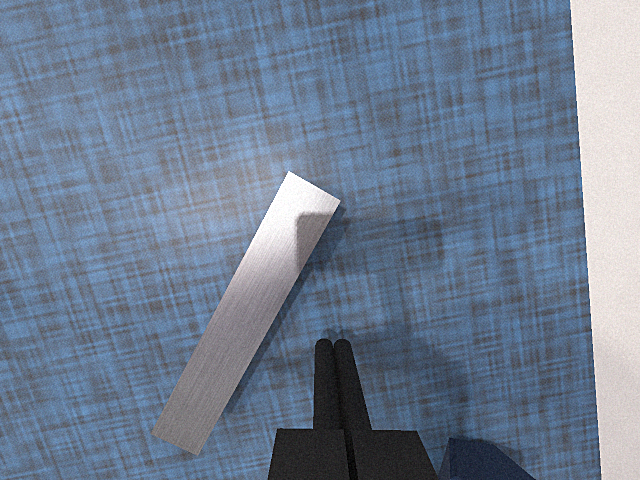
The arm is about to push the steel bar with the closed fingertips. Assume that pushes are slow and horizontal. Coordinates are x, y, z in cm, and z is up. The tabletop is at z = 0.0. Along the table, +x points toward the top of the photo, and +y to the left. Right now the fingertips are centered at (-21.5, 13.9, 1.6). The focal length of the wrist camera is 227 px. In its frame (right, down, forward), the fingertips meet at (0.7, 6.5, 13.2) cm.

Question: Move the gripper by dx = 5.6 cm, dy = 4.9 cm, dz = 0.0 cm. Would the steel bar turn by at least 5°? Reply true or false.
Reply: true

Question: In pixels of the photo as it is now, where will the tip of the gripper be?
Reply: (243, 257)
